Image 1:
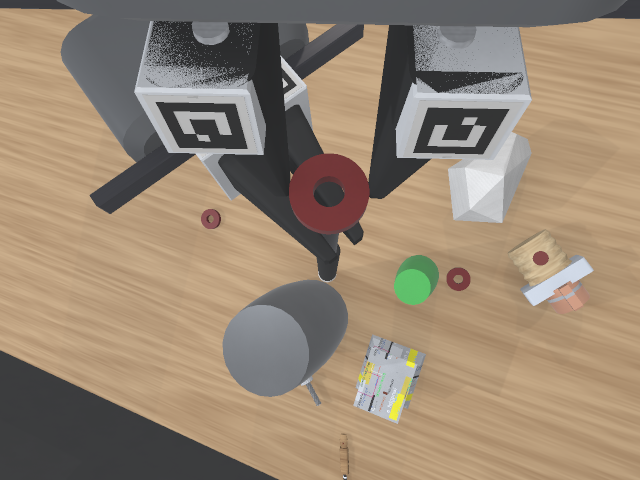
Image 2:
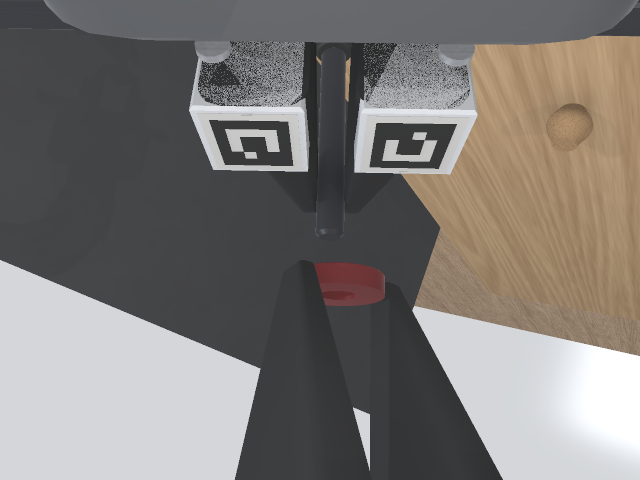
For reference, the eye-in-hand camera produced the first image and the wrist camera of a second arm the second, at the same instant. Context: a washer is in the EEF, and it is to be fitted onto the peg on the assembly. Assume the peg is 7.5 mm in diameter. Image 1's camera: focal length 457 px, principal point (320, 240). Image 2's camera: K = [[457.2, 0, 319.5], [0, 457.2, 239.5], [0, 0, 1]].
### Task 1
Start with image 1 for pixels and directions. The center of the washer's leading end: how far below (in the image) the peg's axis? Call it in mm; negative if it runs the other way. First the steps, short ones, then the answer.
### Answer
Leading end at (329, 196), peg at (329, 218)
Gap along the axis ≈ 11.3 mm
Pushed straight on, it lands at (328, 206)
Its miss has a component of 12.0 px up in the image
Scale that way ≈ 3.08 px/mm
Offset = 12.0 / 3.08 = 3.9 mm
Answer: -3.9
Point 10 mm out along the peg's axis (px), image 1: (329, 210)
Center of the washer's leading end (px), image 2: (338, 275)
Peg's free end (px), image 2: (329, 237)
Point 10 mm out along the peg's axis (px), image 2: (328, 274)
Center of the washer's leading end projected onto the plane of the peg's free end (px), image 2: (339, 233)
